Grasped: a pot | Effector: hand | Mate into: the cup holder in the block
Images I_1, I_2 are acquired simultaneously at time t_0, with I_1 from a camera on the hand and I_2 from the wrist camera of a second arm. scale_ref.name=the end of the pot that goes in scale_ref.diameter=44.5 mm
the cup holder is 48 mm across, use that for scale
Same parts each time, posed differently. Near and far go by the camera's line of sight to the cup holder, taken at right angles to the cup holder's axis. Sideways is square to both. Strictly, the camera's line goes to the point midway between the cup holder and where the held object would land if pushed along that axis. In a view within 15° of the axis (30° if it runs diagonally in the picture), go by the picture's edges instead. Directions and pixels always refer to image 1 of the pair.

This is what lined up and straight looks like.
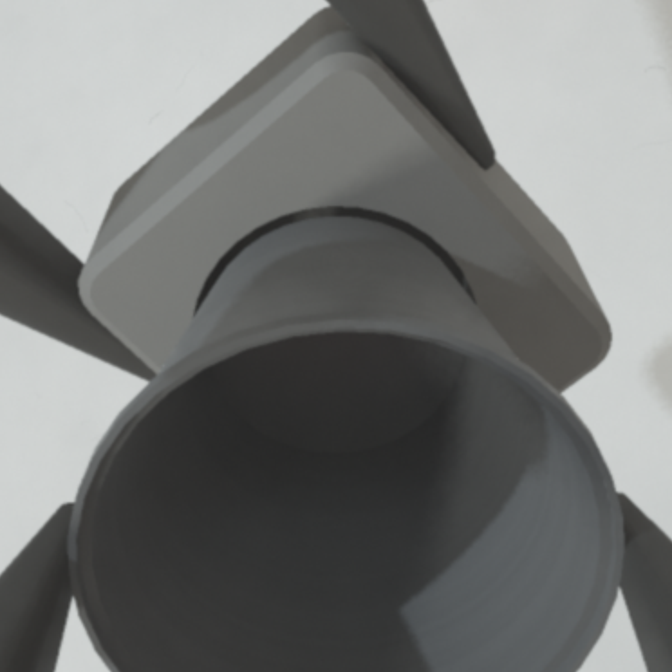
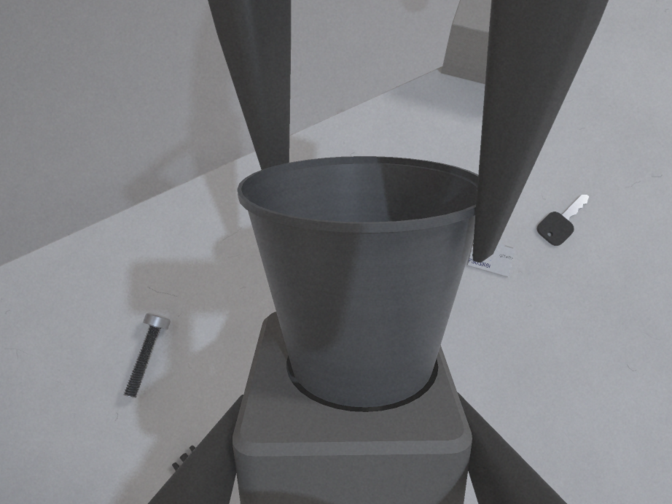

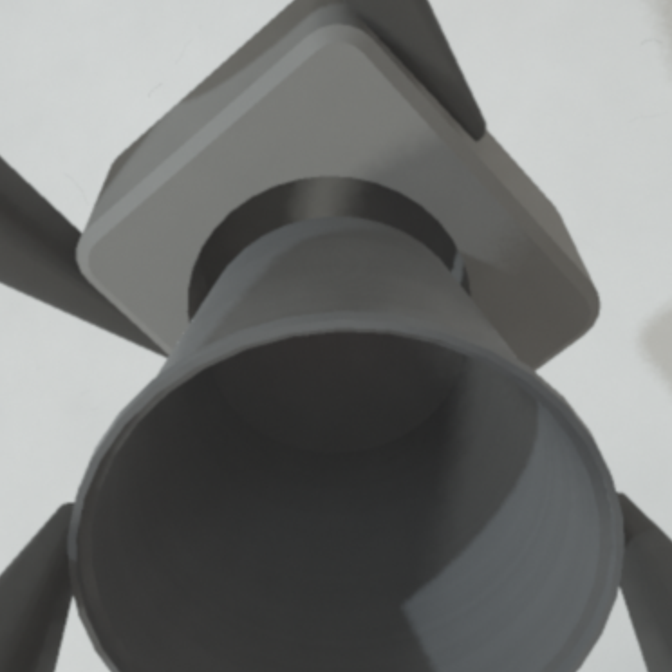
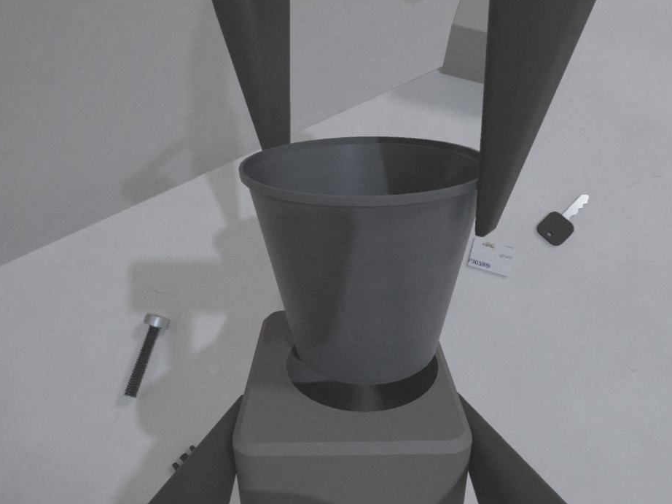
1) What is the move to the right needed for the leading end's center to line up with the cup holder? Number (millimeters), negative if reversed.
-0.9
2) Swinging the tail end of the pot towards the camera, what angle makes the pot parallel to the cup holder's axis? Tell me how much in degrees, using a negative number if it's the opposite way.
-1
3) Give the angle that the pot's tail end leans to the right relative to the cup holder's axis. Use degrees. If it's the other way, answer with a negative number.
0
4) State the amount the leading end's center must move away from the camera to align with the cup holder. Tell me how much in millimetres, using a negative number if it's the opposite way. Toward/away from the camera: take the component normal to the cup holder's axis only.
-3.1
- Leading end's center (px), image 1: [336, 340]

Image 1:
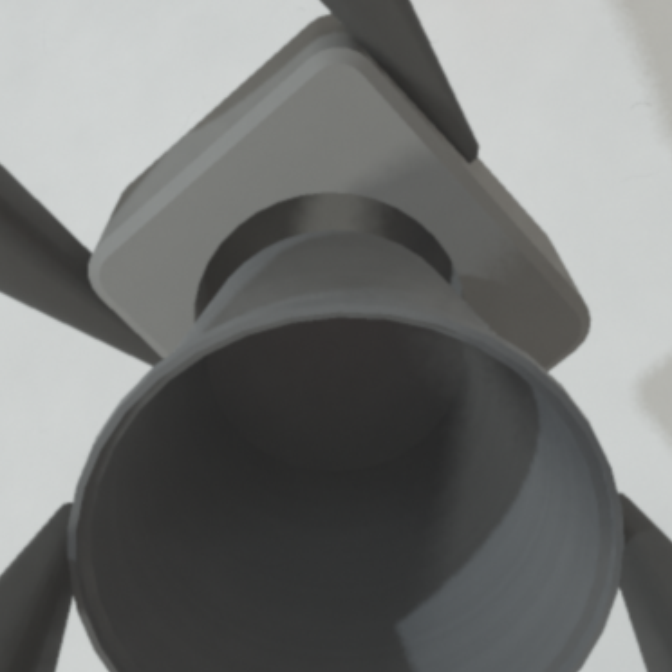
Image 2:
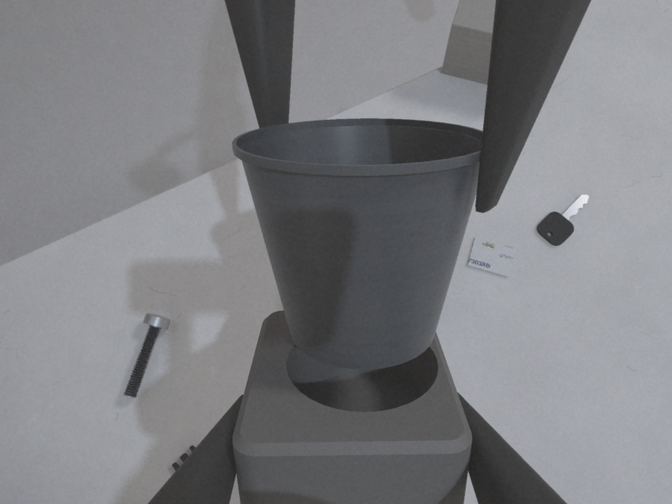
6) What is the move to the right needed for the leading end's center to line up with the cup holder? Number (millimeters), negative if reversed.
-0.6
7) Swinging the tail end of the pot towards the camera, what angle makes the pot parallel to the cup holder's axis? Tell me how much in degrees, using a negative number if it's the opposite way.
0
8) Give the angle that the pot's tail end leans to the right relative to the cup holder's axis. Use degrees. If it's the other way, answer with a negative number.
0
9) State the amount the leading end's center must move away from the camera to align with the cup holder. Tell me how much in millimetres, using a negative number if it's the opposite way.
-0.8
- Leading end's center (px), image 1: [335, 355]

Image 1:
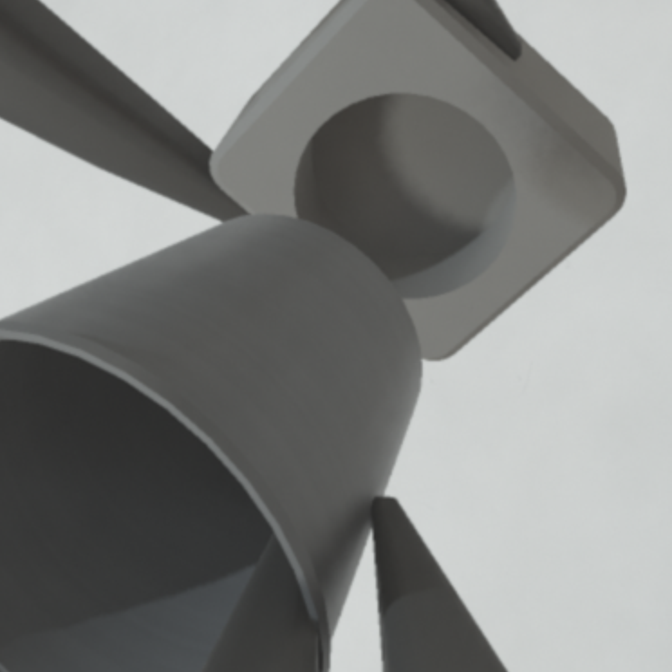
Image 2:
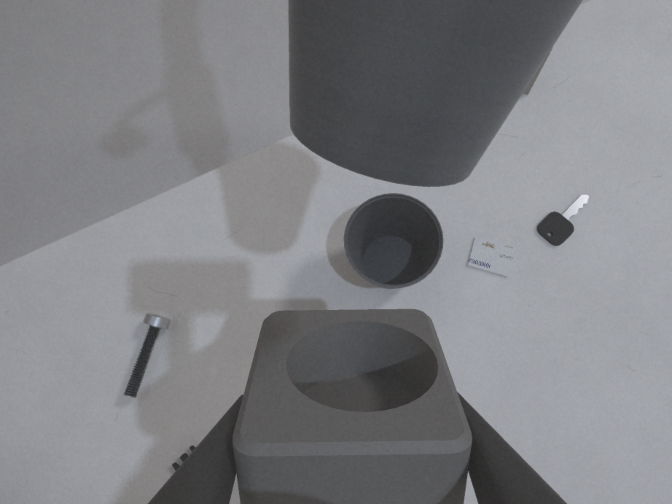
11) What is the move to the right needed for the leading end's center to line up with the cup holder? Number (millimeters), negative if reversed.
11.7
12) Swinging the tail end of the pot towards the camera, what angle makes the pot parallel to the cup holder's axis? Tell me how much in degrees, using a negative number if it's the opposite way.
7
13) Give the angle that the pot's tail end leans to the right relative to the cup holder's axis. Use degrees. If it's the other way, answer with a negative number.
-16
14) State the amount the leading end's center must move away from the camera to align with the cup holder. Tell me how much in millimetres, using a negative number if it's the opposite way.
1.7
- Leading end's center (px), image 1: [294, 340]

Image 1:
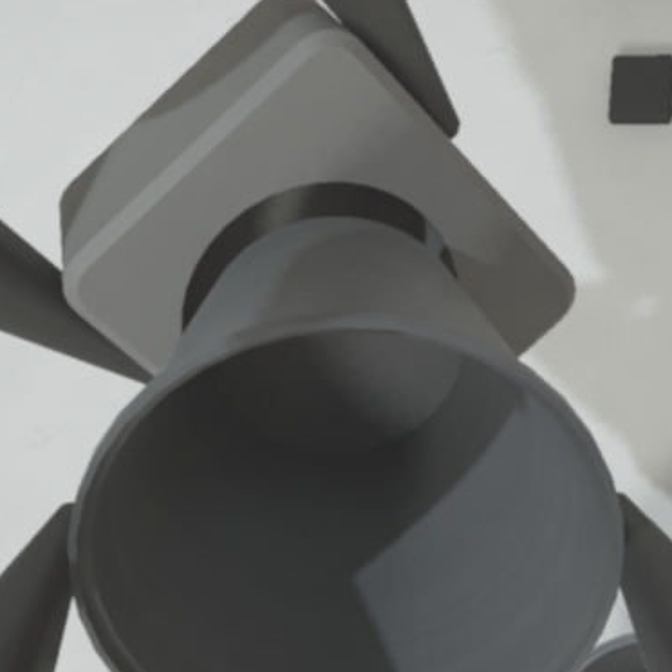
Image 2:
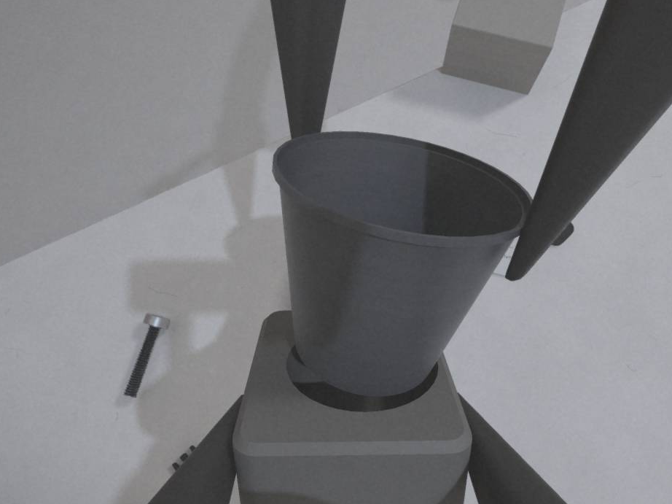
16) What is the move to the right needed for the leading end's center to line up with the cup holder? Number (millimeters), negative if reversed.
0.0
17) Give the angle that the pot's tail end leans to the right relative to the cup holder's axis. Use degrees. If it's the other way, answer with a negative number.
-11
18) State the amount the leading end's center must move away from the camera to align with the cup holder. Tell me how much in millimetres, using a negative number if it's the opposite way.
-2.6
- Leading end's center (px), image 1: [336, 340]
